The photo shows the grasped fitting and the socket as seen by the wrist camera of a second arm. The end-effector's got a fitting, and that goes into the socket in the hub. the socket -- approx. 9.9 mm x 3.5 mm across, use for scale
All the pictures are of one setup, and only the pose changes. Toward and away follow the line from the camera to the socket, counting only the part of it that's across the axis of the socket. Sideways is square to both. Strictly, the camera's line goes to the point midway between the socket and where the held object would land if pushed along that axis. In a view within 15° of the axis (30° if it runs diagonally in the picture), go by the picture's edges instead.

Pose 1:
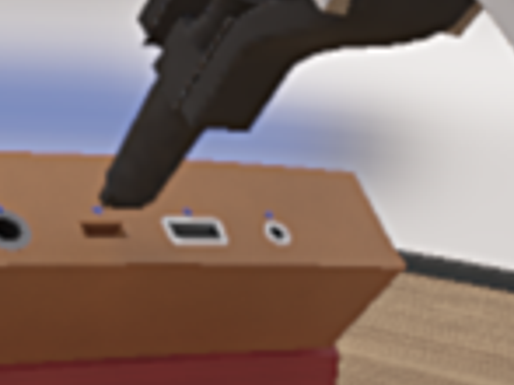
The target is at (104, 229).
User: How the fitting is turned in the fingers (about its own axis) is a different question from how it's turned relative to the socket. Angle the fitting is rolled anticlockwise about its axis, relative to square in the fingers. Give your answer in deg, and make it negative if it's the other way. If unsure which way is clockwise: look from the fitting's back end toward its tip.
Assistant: 0
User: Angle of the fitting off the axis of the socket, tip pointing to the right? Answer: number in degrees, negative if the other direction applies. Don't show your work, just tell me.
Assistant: 0
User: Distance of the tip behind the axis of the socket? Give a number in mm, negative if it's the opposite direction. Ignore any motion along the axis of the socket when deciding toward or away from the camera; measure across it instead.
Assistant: 0.0
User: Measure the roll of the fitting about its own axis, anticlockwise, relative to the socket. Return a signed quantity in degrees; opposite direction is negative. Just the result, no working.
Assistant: 0

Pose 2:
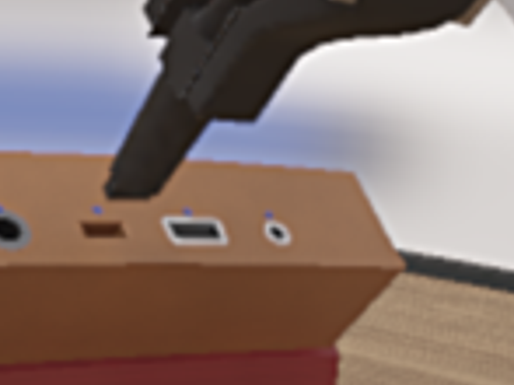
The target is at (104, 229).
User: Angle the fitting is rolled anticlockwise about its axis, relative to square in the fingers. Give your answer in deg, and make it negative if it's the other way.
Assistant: 0
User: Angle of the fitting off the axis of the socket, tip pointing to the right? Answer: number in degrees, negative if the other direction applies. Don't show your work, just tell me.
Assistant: 0
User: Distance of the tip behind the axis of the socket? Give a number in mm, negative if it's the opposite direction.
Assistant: 0.0
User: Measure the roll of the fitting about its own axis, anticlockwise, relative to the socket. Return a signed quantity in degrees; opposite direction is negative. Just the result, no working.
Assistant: 0

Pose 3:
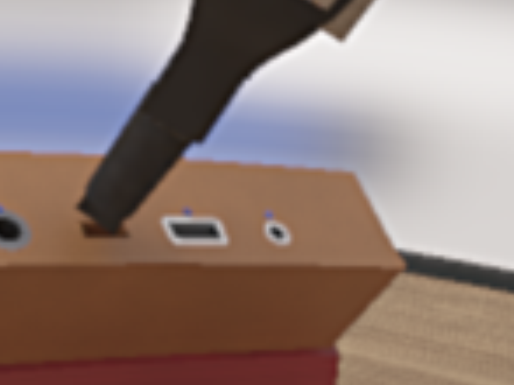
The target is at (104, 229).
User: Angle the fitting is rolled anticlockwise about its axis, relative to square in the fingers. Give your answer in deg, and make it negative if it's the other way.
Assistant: -2
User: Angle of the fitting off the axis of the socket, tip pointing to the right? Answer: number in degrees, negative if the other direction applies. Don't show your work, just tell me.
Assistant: -4
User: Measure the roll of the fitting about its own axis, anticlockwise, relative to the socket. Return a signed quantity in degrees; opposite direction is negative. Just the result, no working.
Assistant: -42

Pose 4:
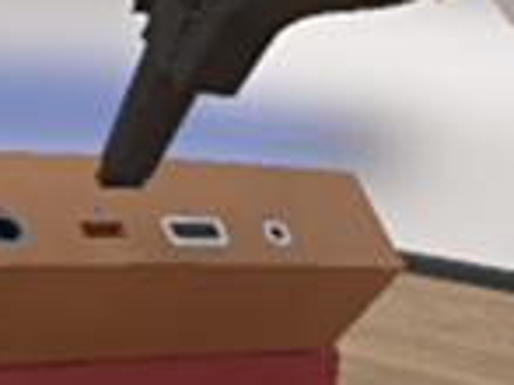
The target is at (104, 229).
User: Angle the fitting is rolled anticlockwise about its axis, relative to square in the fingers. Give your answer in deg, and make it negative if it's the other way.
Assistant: 0
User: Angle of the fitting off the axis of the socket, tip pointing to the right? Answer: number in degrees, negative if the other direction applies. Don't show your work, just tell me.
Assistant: 5
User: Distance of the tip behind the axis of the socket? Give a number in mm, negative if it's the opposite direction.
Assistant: 3.6
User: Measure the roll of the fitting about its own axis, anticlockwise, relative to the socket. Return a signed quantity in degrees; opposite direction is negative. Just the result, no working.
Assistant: 0

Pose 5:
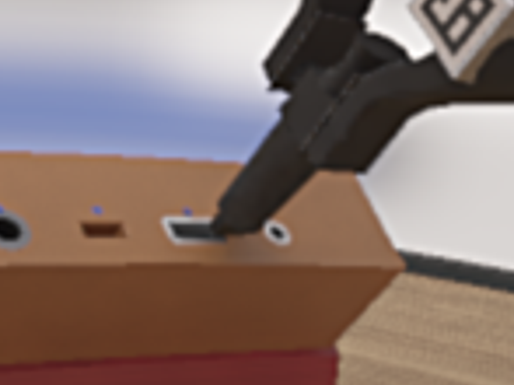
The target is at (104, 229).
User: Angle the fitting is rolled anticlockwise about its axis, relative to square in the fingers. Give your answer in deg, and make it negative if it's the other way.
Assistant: 7
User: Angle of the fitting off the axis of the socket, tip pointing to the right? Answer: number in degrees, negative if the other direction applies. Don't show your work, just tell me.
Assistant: -3
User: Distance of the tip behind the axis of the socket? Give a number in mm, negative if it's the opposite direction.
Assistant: 19.7
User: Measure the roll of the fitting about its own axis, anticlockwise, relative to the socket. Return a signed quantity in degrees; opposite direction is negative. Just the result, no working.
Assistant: 7

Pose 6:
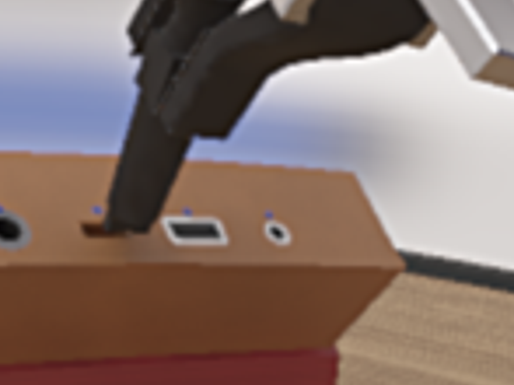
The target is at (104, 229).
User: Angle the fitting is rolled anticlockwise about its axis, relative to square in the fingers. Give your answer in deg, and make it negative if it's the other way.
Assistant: 0
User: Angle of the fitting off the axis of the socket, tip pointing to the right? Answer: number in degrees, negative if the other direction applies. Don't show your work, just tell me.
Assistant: 10
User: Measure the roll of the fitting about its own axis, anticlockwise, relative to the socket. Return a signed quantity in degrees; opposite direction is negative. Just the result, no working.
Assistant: -4

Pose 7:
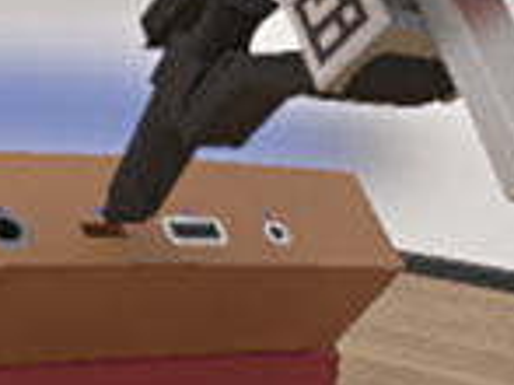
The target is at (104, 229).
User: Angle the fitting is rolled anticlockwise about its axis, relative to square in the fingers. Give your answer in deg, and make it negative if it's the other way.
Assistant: 0
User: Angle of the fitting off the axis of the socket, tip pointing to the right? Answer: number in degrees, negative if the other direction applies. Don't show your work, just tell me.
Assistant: 2
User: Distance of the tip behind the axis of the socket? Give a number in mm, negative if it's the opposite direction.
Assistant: 1.9
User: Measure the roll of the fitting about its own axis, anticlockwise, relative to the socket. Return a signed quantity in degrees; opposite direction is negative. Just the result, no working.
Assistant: 2

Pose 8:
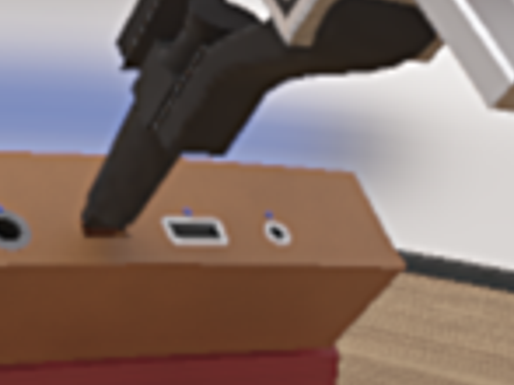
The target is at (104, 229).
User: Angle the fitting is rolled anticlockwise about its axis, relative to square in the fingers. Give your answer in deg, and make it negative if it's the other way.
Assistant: -4
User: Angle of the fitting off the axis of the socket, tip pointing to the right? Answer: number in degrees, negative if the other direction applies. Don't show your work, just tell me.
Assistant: 1
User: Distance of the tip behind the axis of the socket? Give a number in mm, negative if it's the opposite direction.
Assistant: -1.0
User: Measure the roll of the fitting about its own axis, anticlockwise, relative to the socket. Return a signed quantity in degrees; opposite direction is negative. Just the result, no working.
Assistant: -4
